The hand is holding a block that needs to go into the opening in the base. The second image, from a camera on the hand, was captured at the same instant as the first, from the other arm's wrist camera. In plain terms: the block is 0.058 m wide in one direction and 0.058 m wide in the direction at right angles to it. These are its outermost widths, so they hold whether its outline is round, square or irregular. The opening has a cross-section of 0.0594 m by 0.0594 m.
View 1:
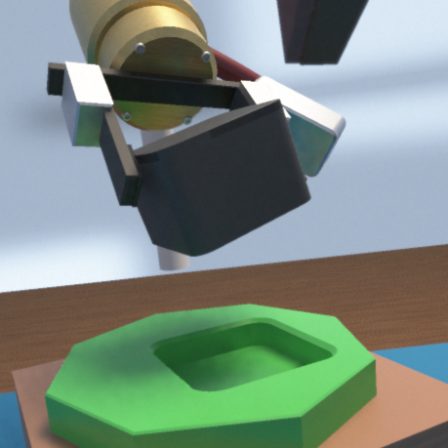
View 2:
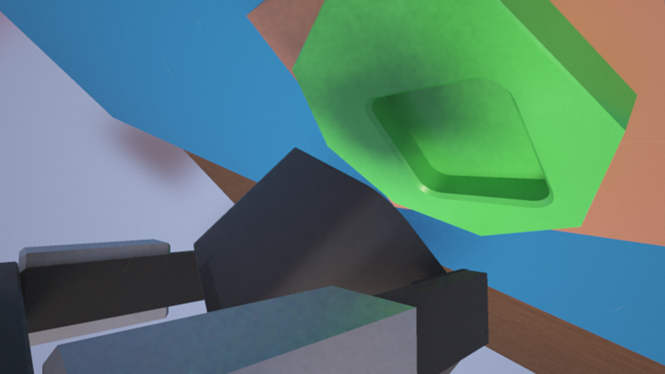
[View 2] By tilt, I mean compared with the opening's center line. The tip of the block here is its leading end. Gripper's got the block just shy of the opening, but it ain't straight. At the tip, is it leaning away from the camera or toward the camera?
Toward
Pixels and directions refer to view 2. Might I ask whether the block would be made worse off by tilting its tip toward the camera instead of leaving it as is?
Yes
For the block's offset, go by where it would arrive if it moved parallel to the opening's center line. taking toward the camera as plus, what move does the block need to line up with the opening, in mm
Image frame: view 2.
-20 mm
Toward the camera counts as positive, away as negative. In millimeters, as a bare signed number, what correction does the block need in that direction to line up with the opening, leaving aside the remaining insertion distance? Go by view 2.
-20
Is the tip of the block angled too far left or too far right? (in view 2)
Too far right
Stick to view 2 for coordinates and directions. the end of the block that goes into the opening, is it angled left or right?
right
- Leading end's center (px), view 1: (227,221)
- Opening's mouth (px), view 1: (238,348)
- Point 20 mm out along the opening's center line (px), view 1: (233,302)
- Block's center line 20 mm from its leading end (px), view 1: (211,178)
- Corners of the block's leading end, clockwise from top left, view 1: (147,243), (248,193), (319,196), (198,259)
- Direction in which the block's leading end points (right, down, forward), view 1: [0.35, 0.89, 0.30]
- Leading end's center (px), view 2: (382,230)
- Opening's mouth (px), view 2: (452,152)
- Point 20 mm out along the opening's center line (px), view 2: (429,190)
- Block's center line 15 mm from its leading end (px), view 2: (346,267)
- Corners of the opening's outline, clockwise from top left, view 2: (362,103), (499,78), (553,207), (424,194)
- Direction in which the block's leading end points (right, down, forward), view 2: [0.70, -0.70, 0.15]
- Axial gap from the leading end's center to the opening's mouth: 51 mm
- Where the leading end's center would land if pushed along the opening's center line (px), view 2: (454,114)
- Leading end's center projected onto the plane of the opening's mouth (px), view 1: (237,331)
